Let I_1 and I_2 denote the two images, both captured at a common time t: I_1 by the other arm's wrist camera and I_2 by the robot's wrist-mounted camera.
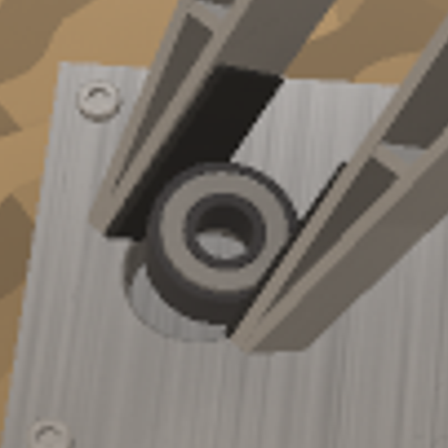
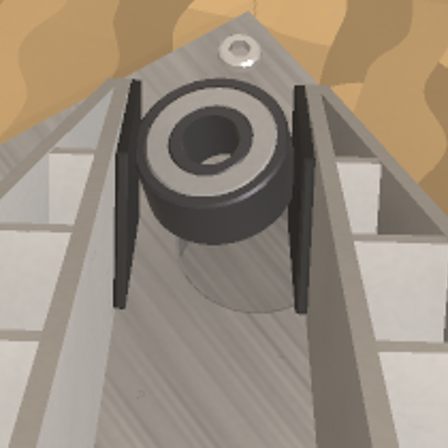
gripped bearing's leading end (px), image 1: (218, 254)
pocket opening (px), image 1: (200, 272)
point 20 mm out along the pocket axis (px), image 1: (192, 191)
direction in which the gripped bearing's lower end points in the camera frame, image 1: [-0.11, 0.30, 0.95]
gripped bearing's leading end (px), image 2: (221, 178)
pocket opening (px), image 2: (255, 242)
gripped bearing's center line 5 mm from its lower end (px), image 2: (214, 152)
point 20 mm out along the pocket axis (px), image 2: (263, 139)
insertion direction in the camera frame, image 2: [-0.04, 0.65, 0.76]
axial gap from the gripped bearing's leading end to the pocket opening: 11.3 mm
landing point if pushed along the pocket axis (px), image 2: (219, 234)
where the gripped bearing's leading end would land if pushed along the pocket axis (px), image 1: (221, 298)
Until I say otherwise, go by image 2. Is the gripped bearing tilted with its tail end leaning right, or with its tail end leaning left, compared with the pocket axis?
left
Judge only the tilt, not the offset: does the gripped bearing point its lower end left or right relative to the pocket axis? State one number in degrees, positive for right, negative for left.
+10
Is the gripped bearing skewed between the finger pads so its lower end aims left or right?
right
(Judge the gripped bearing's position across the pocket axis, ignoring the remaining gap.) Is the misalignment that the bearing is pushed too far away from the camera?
Yes
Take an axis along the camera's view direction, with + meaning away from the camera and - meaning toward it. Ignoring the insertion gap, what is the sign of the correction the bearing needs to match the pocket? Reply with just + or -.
-
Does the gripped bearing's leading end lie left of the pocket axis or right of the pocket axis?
left
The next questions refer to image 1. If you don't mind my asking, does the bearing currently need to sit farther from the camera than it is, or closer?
farther
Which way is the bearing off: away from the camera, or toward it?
toward
